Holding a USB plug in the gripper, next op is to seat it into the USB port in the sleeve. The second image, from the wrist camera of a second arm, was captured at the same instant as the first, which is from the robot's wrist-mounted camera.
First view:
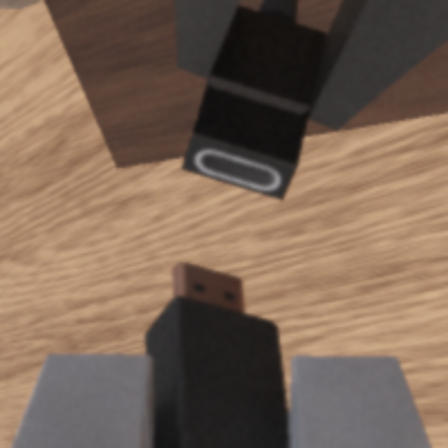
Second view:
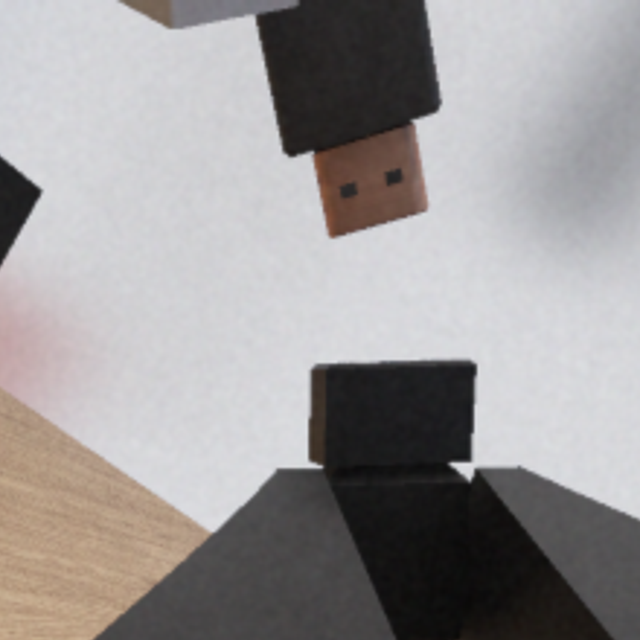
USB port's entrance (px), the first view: [238, 170]
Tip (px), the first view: [207, 274]
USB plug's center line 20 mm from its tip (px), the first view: [219, 435]
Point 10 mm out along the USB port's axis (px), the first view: [220, 239]
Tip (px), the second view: [378, 224]
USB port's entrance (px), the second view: [391, 361]
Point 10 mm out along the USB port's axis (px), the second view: [395, 231]
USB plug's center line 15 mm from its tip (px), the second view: [342, 29]
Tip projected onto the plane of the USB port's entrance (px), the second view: [374, 361]
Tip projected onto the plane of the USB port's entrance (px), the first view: [226, 199]

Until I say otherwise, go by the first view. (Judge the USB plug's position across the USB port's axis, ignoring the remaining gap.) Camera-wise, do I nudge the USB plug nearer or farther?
nearer

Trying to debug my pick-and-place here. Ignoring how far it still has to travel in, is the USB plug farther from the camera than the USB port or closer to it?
Farther

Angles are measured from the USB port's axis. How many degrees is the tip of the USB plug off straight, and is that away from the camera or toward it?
4.1°, away from the camera

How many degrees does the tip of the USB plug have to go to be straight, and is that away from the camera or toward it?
4.1°, toward the camera

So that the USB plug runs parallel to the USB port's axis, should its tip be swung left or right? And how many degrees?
Right, 14.5 degrees

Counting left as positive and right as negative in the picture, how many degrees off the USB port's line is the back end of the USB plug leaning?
-14.5°

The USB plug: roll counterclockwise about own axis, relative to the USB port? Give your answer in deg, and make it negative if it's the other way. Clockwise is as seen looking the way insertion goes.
-14.5

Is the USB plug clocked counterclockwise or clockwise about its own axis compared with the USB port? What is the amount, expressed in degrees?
Clockwise, 14.5 degrees
